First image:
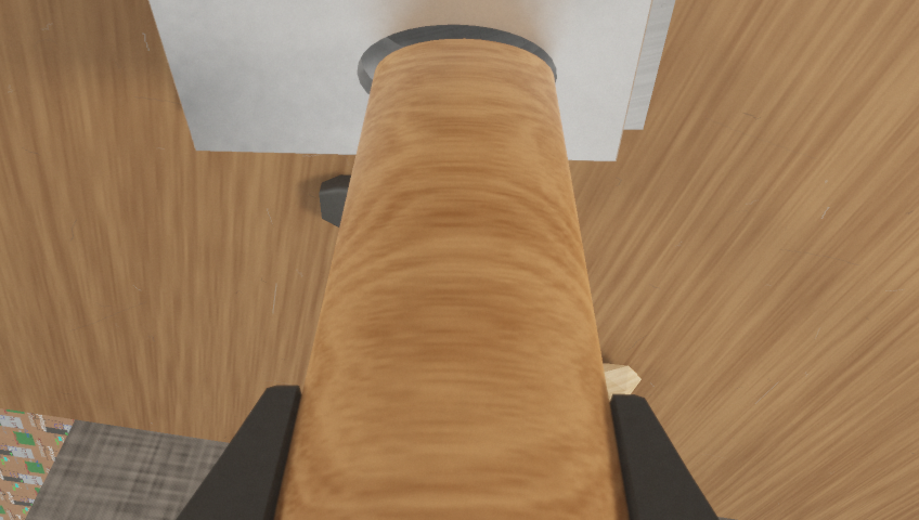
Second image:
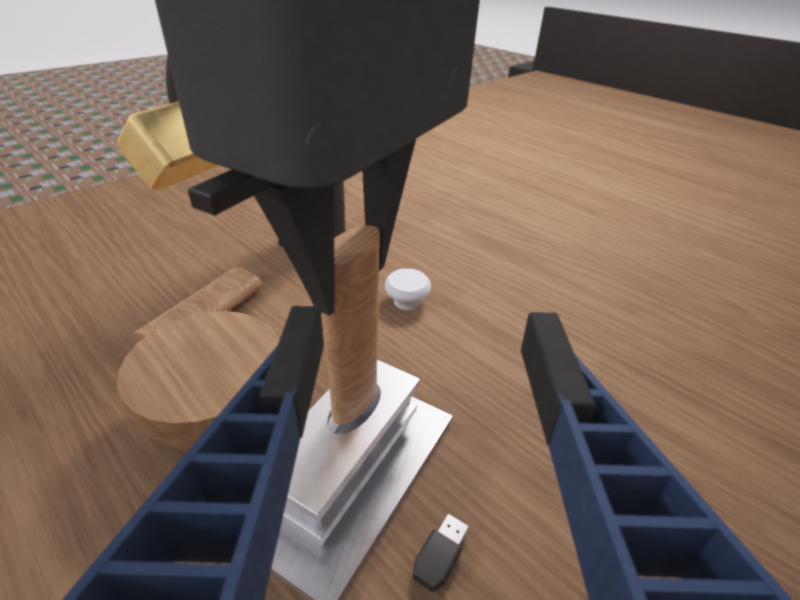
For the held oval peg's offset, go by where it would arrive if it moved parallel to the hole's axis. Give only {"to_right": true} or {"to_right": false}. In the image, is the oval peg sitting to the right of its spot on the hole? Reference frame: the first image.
{"to_right": true}

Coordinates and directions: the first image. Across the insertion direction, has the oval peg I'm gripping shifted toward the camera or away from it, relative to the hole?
It has shifted toward the camera.
